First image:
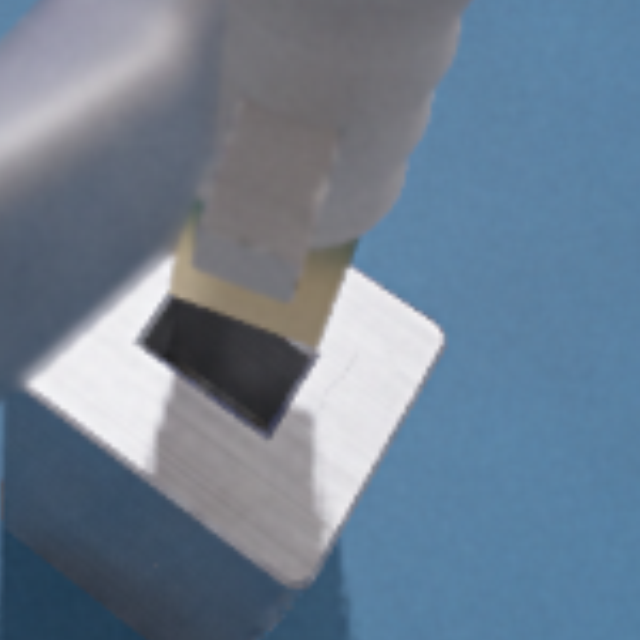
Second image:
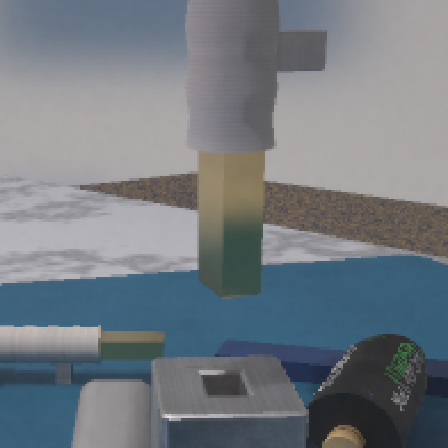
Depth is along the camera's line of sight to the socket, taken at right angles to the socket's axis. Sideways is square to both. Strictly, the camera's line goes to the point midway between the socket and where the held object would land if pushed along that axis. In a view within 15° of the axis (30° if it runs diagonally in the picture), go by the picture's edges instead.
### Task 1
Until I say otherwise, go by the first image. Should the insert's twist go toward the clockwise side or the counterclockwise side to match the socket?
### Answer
clockwise
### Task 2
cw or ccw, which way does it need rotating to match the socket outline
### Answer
cw
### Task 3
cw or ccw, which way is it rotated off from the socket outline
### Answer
ccw
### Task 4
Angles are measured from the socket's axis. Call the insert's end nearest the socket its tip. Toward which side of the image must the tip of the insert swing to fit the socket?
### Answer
Left
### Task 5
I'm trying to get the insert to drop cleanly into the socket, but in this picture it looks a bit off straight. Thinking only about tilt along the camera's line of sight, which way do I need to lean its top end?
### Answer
Toward the camera
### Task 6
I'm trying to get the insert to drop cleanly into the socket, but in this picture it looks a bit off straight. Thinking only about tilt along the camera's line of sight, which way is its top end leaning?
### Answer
Away from the camera
